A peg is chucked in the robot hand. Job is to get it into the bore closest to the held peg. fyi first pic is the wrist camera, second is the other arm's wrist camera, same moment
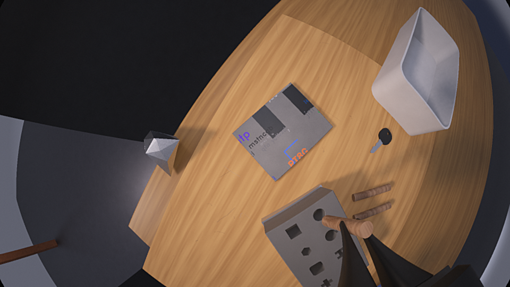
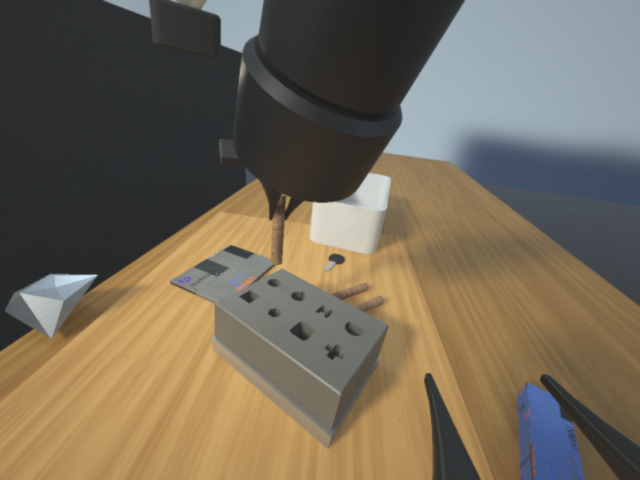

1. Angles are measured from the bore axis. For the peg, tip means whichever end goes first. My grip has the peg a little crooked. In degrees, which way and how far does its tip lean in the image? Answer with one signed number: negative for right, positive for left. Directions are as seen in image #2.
-2°
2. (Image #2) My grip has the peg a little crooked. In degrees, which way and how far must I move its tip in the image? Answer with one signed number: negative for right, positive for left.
2°
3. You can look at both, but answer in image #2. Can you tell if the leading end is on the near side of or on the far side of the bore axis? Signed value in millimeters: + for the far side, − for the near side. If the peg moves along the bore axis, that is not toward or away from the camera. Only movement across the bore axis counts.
-0.1
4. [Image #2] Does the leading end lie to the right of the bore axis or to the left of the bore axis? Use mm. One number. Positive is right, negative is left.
-0.3
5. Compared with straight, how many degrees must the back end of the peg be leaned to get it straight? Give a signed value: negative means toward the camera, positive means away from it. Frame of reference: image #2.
-10°
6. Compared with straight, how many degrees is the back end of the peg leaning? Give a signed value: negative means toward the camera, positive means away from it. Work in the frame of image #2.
+10°
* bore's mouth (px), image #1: (319, 214)
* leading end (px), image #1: (327, 220)
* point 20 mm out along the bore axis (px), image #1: (327, 220)
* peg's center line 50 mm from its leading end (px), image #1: (359, 228)
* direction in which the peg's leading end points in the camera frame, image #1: [-0.02, 0.30, 0.95]
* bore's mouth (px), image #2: (274, 282)
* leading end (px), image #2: (276, 262)
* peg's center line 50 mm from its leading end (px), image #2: (279, 203)
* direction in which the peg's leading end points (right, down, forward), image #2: [-0.09, 0.96, 0.26]
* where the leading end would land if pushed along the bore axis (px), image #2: (274, 282)
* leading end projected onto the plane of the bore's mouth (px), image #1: (319, 214)
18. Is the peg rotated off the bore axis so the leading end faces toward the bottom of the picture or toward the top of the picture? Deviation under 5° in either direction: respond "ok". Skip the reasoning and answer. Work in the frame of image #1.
down
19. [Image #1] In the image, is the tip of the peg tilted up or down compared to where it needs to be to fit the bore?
down
